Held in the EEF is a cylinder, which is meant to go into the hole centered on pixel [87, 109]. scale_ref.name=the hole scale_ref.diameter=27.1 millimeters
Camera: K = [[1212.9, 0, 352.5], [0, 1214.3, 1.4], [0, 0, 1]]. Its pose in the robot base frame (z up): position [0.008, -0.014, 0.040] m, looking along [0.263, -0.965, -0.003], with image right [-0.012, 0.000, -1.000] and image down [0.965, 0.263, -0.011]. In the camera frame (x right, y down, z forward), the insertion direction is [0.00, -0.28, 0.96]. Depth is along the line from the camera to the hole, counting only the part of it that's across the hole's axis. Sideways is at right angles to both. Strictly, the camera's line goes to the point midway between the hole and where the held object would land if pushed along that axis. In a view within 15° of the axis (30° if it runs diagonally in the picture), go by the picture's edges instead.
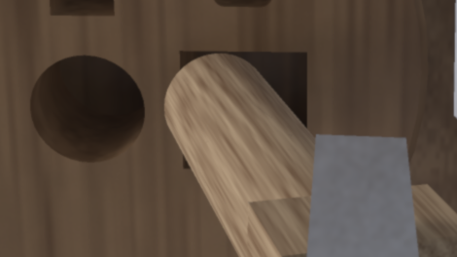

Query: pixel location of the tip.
x=216, y=103
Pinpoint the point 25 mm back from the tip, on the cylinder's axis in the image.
x=242, y=141
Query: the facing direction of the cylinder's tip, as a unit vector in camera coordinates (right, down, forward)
[-0.32, -0.24, 0.92]
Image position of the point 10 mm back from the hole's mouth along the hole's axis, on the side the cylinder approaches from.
x=78, y=125
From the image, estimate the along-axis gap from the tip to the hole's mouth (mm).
6.2
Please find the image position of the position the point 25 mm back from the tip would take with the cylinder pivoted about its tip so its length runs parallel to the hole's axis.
x=203, y=146
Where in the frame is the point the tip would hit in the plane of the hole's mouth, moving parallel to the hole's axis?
x=219, y=94
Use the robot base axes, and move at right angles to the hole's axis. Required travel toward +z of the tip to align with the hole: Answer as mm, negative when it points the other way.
31.1
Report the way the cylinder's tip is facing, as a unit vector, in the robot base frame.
[0.01, -0.95, 0.32]
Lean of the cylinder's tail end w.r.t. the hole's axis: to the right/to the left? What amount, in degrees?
16.3° right
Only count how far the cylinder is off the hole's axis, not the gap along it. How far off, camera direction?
16.5 mm too close to the camera.
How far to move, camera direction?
16.5 mm away from the camera.
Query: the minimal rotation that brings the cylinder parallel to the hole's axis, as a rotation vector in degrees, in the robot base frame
[19, 0, -2]
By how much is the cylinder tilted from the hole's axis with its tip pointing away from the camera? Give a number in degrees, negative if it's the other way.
9.5
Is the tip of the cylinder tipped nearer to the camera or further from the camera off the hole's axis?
further
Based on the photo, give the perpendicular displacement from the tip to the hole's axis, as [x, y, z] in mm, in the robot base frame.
[4.3, -0.1, 31.1]
